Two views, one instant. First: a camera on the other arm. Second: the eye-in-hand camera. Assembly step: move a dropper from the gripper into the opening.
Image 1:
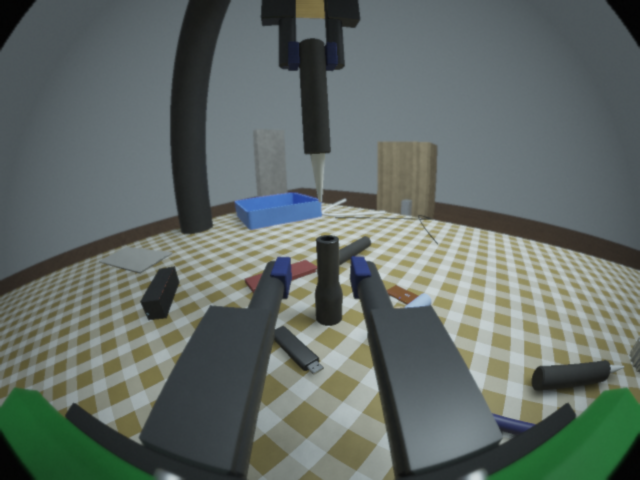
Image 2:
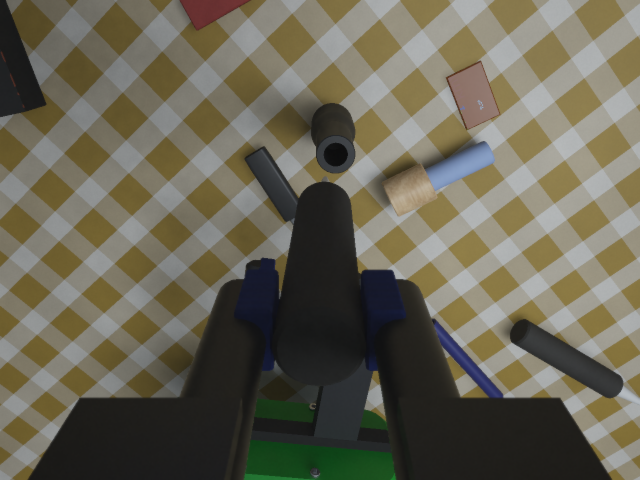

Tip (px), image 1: x=320, y=202
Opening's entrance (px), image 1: x=327, y=238
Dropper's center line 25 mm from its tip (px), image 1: x=318, y=162
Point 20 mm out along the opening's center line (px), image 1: x=326, y=209
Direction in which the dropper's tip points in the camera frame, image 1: [0.05, 0.94, 0.35]
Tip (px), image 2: x=325, y=178
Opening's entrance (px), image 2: x=335, y=154
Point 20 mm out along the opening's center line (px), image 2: x=337, y=167
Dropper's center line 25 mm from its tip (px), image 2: x=324, y=201
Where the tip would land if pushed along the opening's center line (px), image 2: x=324, y=160
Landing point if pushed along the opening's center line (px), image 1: x=321, y=240
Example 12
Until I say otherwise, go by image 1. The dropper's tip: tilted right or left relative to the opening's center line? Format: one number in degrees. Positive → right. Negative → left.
1
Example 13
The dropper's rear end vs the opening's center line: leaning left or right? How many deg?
1° left
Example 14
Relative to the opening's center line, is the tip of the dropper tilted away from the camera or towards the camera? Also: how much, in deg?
0°
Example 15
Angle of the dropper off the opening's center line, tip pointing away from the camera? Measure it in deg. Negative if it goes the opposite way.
0
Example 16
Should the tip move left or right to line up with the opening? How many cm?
0.39 cm right
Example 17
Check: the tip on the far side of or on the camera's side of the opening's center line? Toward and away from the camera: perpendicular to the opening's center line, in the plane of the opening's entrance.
Camera's side
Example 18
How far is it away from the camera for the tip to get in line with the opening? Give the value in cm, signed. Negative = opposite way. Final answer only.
0.32
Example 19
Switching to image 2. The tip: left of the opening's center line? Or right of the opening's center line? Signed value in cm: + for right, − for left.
-0.44
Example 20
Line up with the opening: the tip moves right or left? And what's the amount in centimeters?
0.44 cm right
